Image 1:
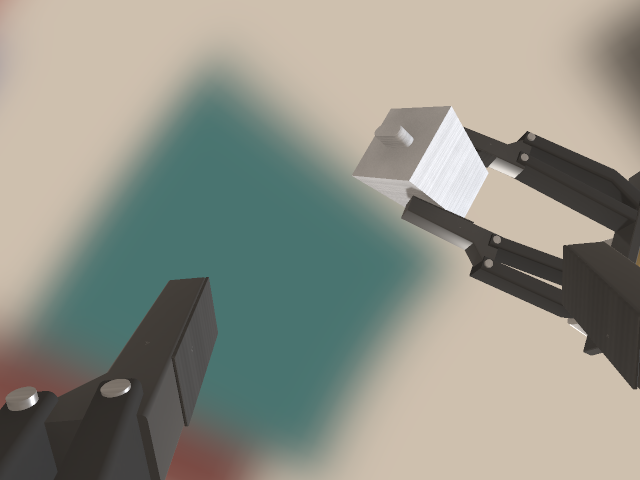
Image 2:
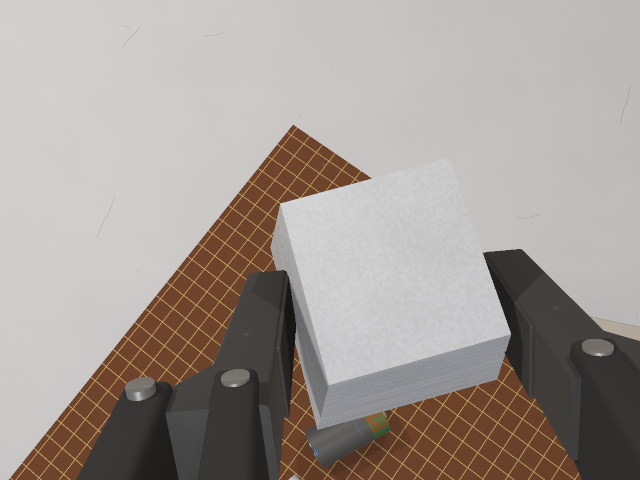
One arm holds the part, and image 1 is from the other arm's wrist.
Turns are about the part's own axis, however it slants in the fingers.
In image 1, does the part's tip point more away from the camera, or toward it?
toward

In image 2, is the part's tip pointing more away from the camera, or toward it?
away

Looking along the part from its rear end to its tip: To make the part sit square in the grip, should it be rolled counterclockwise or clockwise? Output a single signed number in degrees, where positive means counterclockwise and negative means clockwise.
-11
